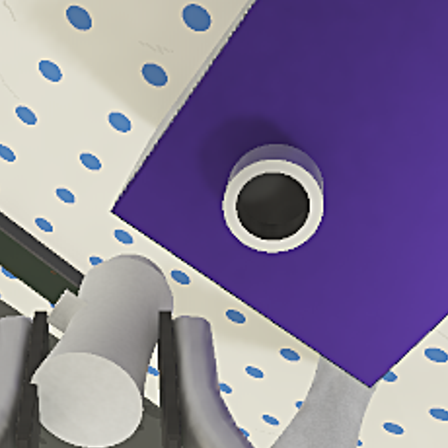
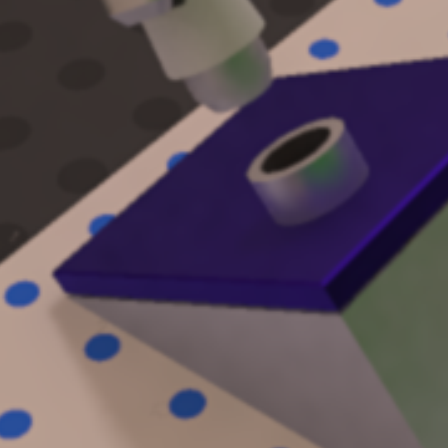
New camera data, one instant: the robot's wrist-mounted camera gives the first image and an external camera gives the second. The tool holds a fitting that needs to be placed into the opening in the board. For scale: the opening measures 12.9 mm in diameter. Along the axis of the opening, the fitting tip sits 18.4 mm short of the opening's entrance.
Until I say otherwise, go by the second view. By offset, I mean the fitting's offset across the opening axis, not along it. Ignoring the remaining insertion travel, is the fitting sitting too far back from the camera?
No.
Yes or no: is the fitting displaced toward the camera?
Yes
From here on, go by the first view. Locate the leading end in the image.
x=134, y=280
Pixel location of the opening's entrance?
x=272, y=207
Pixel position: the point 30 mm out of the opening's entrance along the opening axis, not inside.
x=261, y=284
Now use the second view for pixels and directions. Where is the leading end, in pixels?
x=242, y=94
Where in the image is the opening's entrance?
x=295, y=149
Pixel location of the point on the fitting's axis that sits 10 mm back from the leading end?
x=205, y=32
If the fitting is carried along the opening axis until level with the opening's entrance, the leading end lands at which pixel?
x=307, y=200
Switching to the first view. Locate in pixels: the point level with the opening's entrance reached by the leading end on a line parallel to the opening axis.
x=153, y=235
